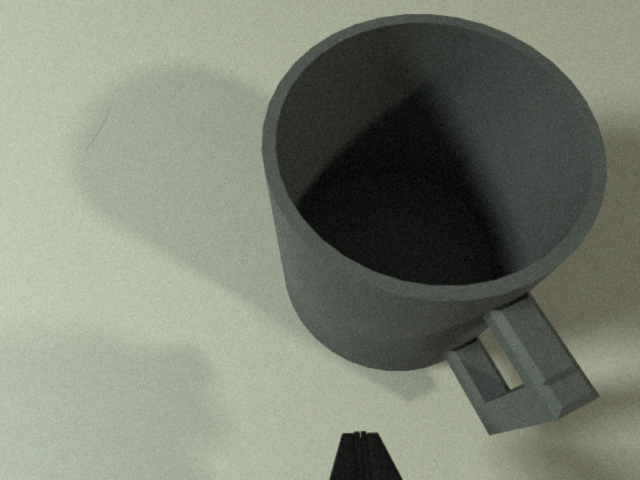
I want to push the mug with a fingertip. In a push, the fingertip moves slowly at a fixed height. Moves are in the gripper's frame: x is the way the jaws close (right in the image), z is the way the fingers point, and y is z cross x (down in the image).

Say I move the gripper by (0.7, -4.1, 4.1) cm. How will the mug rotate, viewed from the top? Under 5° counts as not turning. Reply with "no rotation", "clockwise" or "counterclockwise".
clockwise

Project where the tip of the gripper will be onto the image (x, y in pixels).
(374, 240)

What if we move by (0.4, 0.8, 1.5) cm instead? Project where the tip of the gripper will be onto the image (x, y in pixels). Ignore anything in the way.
(369, 432)

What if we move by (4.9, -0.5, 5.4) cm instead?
(486, 320)
